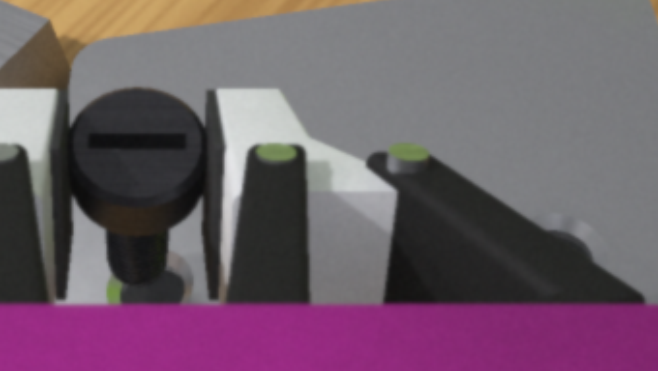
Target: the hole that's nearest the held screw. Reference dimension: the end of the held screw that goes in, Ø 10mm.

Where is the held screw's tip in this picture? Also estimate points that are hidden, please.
(137, 260)

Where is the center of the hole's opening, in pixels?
(149, 285)

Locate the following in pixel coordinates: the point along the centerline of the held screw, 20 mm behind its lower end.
(137, 200)

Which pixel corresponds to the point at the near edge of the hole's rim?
(161, 311)

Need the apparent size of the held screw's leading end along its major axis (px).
59

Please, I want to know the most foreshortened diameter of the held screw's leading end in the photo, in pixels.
53

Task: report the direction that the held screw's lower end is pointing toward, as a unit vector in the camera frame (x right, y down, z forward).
[0.00, 0.52, 0.85]

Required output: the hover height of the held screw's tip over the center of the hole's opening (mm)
8.4

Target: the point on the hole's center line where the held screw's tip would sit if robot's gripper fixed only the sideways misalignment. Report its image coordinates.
(137, 257)

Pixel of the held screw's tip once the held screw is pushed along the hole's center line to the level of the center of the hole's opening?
(149, 288)

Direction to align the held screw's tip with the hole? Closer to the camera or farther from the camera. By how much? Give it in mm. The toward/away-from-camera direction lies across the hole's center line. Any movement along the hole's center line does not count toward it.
0.5 mm farther

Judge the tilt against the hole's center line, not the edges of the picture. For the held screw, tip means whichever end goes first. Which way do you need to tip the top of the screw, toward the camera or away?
away

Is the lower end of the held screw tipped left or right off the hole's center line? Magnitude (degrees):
10° left

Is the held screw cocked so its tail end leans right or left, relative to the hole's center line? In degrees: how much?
10° right

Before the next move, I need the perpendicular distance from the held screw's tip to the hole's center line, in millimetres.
0.5
